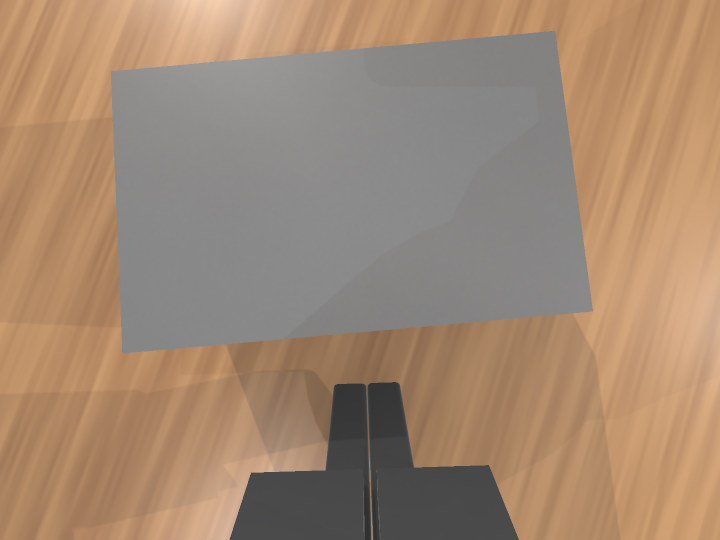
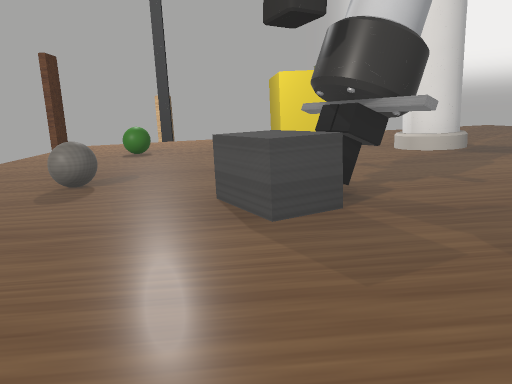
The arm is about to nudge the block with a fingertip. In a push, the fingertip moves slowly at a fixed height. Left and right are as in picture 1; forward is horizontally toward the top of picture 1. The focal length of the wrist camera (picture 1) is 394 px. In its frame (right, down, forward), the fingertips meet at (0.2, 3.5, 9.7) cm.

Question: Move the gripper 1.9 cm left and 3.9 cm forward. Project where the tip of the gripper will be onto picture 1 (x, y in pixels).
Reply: (294, 255)

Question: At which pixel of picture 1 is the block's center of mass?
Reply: (349, 216)

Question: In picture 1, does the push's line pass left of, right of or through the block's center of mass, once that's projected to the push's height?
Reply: Left of it

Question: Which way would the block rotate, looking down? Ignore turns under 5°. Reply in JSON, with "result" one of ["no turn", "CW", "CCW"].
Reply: {"result": "CW"}

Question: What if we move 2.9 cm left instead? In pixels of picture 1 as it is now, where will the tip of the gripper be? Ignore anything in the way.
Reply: (251, 413)

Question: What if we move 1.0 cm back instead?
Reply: (367, 457)
